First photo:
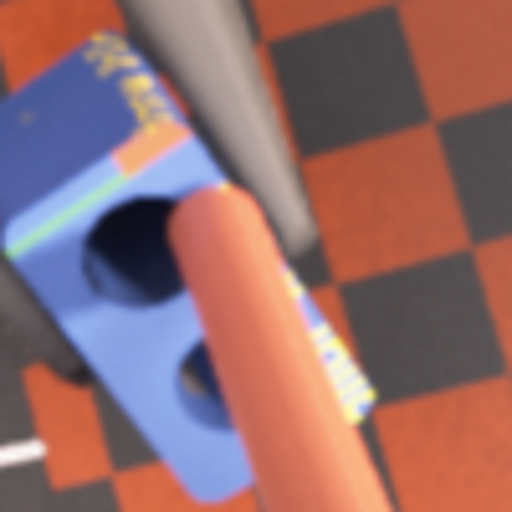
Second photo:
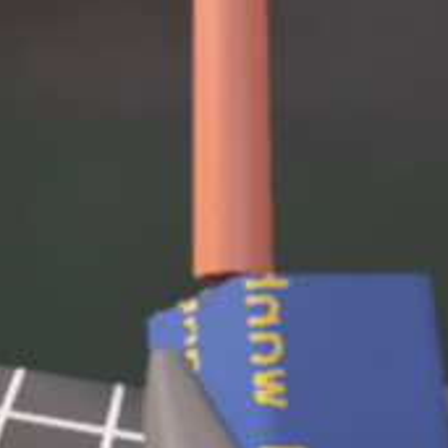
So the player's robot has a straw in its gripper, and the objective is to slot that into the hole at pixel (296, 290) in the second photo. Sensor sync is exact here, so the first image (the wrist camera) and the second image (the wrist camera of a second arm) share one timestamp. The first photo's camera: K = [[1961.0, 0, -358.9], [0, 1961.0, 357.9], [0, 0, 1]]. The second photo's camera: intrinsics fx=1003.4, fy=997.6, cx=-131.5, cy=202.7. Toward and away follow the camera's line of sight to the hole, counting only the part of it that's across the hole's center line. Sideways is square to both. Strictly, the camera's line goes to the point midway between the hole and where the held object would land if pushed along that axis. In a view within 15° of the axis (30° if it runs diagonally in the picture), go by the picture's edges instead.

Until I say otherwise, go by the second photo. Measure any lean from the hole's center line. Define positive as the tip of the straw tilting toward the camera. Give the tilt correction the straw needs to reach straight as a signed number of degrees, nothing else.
-2
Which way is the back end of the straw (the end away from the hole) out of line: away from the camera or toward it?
Away from the camera
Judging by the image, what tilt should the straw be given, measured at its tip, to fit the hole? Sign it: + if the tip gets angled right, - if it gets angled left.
4°
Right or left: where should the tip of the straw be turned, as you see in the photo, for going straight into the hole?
right
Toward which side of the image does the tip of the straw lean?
Left
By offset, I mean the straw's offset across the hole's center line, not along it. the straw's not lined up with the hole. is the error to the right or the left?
to the left
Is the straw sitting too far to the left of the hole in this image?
Yes
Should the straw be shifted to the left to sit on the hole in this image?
No
